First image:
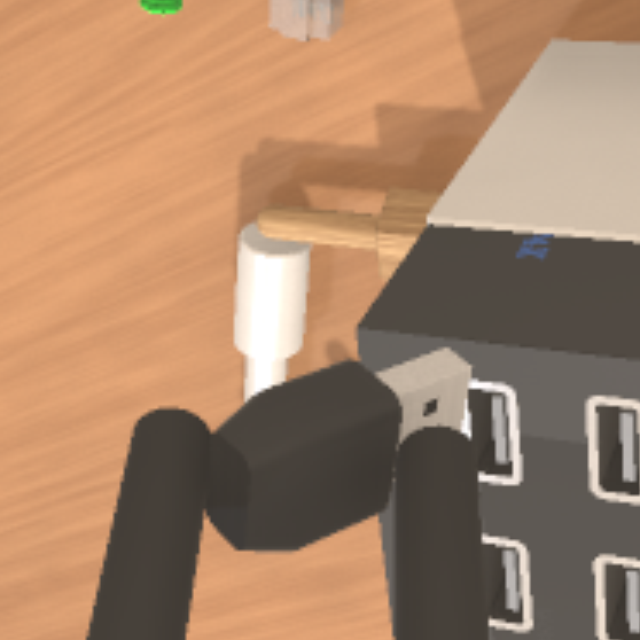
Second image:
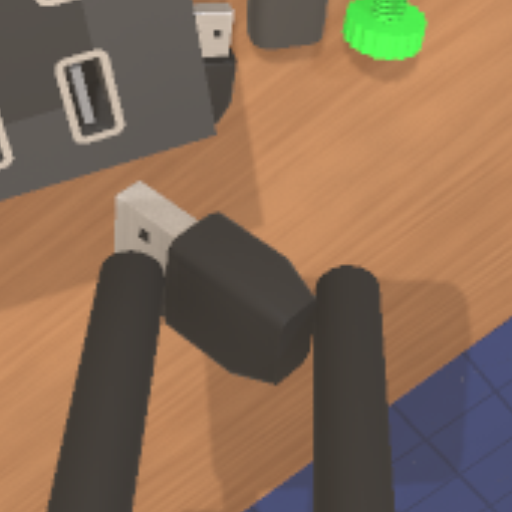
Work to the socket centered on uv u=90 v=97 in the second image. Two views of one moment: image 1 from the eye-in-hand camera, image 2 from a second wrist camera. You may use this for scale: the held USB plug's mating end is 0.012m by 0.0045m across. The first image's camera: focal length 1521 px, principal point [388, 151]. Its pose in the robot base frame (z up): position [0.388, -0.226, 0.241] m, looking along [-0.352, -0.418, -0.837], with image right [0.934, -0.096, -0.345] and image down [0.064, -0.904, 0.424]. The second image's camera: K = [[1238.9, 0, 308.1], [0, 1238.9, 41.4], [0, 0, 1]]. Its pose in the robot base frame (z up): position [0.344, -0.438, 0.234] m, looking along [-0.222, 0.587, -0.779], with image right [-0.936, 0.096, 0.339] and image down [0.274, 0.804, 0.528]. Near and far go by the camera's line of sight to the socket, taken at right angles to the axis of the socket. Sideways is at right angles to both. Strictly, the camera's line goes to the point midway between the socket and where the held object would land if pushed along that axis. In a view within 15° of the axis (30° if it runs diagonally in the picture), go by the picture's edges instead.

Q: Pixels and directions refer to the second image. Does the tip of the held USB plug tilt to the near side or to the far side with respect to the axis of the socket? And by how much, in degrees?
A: near side, 12°
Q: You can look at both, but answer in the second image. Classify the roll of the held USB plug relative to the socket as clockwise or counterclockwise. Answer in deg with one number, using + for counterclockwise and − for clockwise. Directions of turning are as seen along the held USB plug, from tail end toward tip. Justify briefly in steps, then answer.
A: Across its tip, its midline runs from [113, 228] to [137, 212]
Matched to the socket, that would run from [113, 230] to [137, 210]
So it's rolled about 11° clockwise
=> -11
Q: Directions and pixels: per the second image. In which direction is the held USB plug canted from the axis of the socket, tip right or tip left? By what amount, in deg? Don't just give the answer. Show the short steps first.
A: Tip at [125, 220]
30 mm back along its center line: [295, 342]
If it were straight, that would be at [183, 385]
The difference has a component of 121.7 px right
At about 8.43 px/mm, that's 121.7 / 8.43 = 14.4 mm
Its tail end leans asin(14.4 / 30) = 29° that way, so its tip points left
=> left, 29°
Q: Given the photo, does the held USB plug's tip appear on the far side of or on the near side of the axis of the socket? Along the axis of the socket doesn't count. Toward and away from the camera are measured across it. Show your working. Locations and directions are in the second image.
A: The second image: tip at [125, 220], socket at [90, 97]
The first image: tip at [453, 400], socket at [490, 433]
Let g be the gap along the axis, d the offset away from the second image's camera, and s the offset to the right in the second image
s ≈ -1.0 mm
In the second image it looks 17.2 mm out along the axis: 0.6 g + 0.8 d = 17.2
In the first image it looks -1.3 mm out along the axis: 0.64 g - 0.67 d + 0.37 s = -1.3
Solving: g = 11.8 mm, d = 12.7 mm
=> far side
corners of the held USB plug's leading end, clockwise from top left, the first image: [447, 345], [474, 366], [459, 454], [433, 433]
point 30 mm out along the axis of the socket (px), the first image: [407, 598]
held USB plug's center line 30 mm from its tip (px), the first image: [228, 491]
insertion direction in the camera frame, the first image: [0.35, -0.42, 0.84]
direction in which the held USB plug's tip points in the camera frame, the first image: [0.77, -0.20, 0.61]
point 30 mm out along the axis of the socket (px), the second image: [142, 241]
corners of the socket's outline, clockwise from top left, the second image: [62, 66], [99, 56], [117, 127], [82, 137]
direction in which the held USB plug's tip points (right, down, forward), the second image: [-0.77, -0.43, 0.47]
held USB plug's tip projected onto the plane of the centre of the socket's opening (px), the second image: [107, 167]
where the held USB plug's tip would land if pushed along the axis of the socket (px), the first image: [484, 344]
